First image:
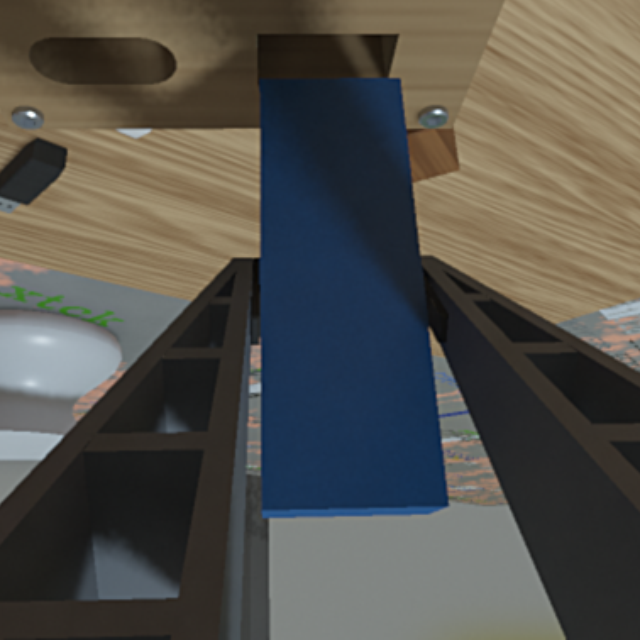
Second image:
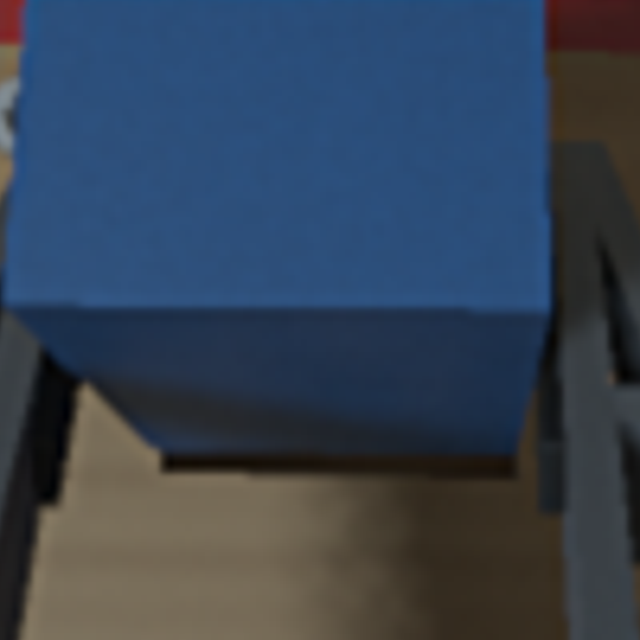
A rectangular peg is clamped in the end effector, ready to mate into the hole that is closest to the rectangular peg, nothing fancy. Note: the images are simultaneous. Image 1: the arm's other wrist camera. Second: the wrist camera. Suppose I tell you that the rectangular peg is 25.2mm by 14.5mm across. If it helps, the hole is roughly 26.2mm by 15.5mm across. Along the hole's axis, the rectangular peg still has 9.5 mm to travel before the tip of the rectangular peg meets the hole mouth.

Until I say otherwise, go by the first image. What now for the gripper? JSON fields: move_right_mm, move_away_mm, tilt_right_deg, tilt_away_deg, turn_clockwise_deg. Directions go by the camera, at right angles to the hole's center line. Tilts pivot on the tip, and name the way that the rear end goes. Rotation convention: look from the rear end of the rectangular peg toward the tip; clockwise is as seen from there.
{"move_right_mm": 0.0, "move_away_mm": -0.3, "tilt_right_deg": 0, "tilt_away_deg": 0, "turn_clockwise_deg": 0}
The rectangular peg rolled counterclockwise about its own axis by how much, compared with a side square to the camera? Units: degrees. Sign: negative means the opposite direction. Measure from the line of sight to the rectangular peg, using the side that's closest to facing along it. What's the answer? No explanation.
-6
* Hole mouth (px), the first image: (325, 62)
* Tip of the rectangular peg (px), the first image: (327, 103)
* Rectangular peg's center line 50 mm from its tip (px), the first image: (342, 364)
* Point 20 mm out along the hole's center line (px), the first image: (330, 149)
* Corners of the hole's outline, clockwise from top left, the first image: (256, 33), (399, 34), (386, 87), (257, 87)
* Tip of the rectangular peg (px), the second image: (336, 339)
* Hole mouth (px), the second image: (341, 360)
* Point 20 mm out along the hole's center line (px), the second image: (330, 323)
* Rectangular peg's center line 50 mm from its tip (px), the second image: (302, 219)
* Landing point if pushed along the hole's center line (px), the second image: (341, 356)
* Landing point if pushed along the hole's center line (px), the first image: (325, 62)
